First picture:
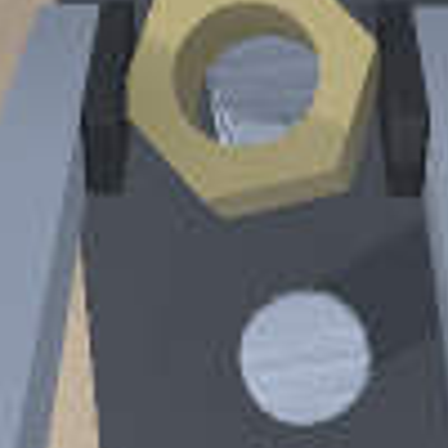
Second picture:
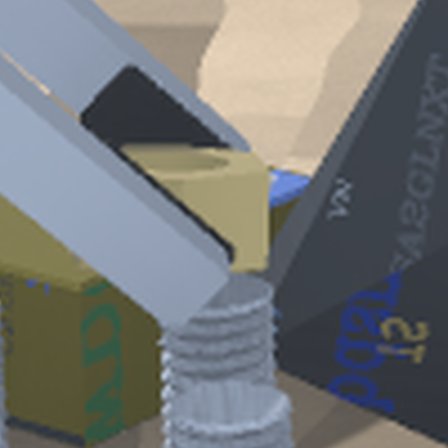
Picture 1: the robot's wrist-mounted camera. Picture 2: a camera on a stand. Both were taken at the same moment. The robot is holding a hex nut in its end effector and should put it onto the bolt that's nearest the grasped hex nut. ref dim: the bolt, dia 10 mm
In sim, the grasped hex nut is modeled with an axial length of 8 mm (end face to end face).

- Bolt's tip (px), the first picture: [267, 55]
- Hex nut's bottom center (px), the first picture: [265, 101]
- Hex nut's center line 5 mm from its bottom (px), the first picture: [254, 85]
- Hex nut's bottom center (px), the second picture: [166, 260]
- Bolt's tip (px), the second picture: [215, 290]
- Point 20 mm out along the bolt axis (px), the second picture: [208, 65]
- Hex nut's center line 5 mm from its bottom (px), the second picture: [168, 202]
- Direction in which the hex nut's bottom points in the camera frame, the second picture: [-0.04, 1.00, 0.06]
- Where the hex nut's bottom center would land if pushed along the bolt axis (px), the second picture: [167, 290]
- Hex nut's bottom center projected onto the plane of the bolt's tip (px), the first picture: [265, 108]
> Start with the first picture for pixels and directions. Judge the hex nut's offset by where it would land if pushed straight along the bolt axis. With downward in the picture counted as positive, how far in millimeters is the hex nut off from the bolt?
+4.2 mm
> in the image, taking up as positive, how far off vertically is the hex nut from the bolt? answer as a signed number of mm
-4.2 mm
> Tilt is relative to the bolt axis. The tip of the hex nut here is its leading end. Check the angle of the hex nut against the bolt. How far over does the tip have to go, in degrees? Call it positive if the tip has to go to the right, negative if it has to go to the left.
-9°
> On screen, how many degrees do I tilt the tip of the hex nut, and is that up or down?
3°, up
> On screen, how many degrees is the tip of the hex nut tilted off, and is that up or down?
3°, down
